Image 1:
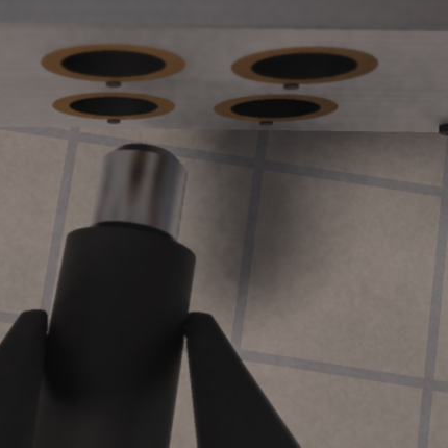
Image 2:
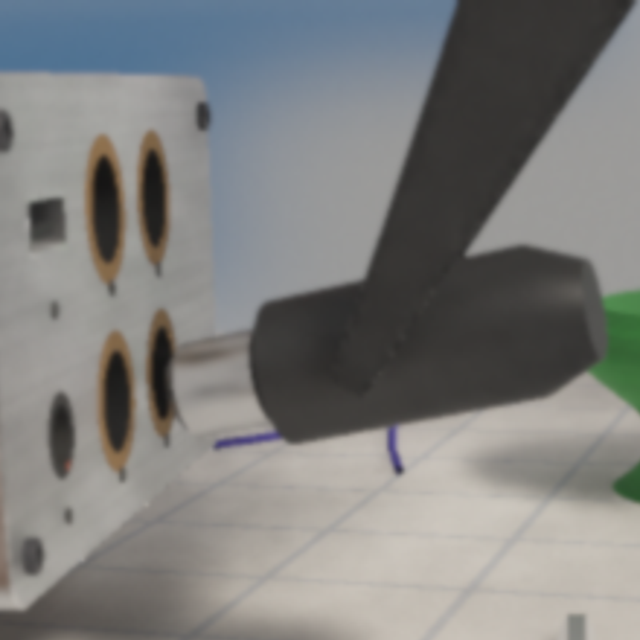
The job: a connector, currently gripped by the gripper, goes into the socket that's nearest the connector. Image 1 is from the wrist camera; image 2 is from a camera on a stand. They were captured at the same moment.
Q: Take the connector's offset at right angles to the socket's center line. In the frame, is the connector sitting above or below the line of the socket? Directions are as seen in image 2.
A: Above
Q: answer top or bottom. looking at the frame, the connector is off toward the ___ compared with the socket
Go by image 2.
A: top
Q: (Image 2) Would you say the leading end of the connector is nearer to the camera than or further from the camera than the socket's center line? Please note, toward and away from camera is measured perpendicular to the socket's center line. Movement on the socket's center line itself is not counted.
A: Further
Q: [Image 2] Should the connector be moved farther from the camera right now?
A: No
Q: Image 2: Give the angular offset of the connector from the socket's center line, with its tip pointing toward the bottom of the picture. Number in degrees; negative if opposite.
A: +10.4
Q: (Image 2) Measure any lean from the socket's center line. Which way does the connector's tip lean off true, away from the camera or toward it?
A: Away
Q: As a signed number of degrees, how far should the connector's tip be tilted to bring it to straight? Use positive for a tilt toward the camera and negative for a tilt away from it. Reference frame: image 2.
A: +10.7°
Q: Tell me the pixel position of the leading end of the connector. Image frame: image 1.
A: (146, 155)
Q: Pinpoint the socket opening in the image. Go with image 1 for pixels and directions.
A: (113, 106)
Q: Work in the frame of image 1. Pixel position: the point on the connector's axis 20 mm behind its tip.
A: (123, 291)
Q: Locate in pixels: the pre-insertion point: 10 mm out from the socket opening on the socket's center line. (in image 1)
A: (112, 175)
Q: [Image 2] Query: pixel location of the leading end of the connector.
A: (181, 394)
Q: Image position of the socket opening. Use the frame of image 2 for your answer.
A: (117, 401)
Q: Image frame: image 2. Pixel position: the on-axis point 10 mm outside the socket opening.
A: (194, 401)
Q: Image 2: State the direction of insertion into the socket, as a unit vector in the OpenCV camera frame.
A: [-0.98, -0.03, 0.19]
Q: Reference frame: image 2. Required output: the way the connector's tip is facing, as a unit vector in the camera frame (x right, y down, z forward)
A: [-0.91, 0.12, 0.39]
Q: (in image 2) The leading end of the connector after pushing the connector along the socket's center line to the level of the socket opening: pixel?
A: (126, 394)
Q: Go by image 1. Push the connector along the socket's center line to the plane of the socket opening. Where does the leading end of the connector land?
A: (146, 106)
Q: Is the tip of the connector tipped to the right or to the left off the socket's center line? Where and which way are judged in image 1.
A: Right
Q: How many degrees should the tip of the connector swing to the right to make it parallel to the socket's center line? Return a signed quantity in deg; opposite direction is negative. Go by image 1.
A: -8.6
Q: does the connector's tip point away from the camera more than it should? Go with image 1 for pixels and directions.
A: yes
